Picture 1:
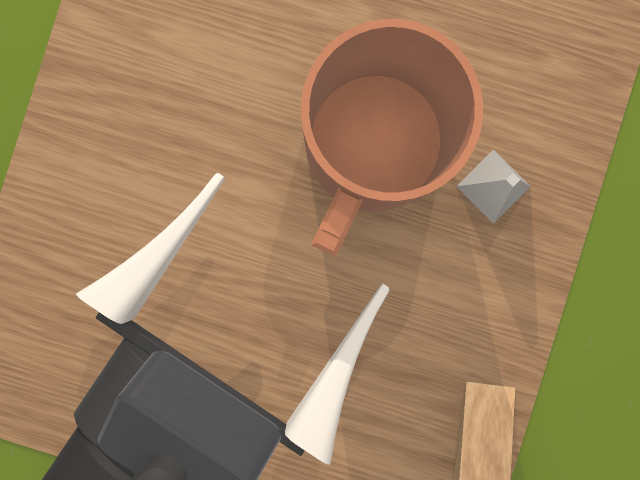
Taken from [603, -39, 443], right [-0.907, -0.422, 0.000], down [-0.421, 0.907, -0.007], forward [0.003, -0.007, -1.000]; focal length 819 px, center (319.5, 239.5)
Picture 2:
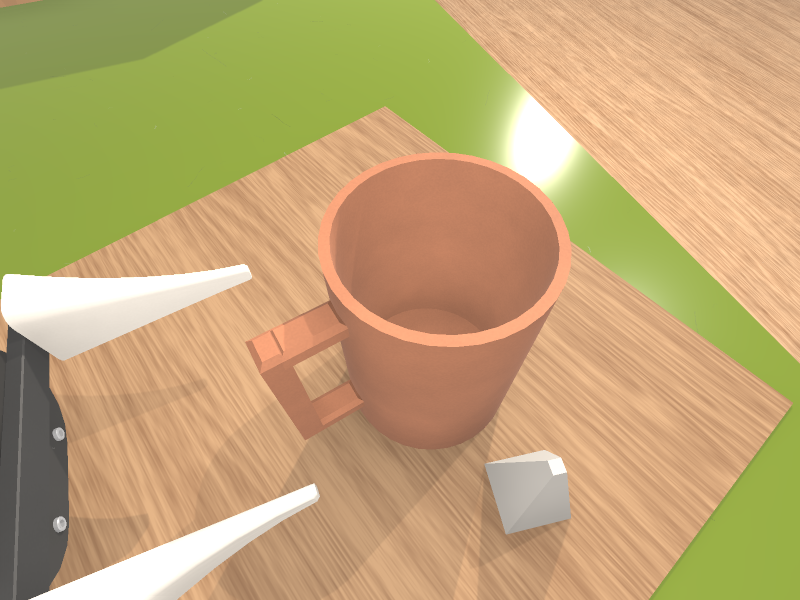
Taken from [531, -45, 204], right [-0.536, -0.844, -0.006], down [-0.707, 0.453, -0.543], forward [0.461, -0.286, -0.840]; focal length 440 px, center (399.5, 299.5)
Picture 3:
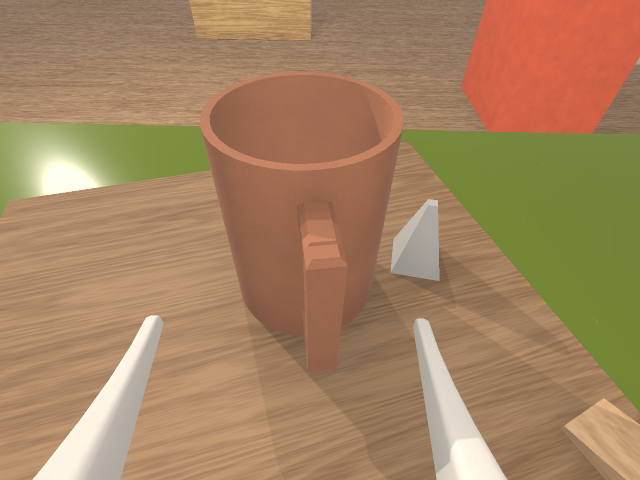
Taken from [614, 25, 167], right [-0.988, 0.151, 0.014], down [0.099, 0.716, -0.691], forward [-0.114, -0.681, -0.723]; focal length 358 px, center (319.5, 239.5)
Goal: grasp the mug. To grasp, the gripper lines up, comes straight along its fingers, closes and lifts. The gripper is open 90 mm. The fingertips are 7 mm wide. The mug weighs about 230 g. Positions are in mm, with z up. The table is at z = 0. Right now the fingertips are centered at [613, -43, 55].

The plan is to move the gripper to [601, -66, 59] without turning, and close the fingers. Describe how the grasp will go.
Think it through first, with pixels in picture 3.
Open fingertips: [199, 259] and [426, 261]
Their height above the table: 59 mm
Way in: clear.
The fingers overlap it by 29 mm from their tips.
Width at the pads: 12 mm
Once gripped, the pads press on it head-on.
Weight: about 230 g
Center of mass: [306, 230]
The pads can hold that.
Answer: It's held firmly, and lifts cleanly.

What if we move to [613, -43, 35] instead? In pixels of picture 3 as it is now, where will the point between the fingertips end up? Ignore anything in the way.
[290, 347]

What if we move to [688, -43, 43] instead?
[79, 364]

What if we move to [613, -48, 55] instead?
[287, 309]

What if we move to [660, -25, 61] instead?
[131, 382]

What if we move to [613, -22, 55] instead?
[294, 376]

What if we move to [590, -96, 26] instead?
[324, 255]

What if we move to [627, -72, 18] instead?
[257, 311]

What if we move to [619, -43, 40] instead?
[275, 343]
